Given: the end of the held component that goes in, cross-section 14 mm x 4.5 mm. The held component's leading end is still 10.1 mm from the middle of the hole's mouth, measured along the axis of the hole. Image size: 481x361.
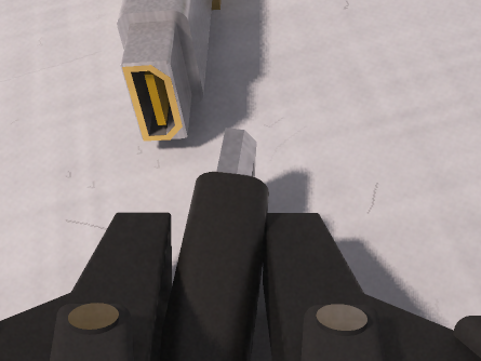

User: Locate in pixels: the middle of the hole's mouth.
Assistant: (154, 104)
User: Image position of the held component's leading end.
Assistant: (240, 161)
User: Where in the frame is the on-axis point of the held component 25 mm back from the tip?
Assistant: (213, 317)
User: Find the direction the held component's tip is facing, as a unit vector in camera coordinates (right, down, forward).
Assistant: [0.16, -0.63, 0.76]
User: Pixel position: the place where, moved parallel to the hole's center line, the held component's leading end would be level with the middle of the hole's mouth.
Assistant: (242, 111)
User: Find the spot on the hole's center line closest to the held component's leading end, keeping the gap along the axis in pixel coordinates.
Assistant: (147, 153)
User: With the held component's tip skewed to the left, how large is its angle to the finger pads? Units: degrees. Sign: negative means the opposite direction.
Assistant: -8.8
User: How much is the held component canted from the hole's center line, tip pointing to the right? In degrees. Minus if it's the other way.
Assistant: +5.9
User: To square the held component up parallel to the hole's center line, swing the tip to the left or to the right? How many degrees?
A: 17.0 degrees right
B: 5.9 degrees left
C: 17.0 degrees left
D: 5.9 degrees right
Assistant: B
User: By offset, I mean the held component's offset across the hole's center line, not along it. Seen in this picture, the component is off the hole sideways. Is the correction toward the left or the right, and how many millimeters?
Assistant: Toward the left, 13.7 mm
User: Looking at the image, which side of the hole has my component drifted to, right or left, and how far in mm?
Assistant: Right, 13.7 mm
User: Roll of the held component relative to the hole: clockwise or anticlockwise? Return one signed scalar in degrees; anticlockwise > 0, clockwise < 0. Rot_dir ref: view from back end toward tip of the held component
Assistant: -8.0
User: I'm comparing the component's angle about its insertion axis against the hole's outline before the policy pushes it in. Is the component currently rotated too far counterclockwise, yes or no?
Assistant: No.
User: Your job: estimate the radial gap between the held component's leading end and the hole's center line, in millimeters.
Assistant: 13.7 mm
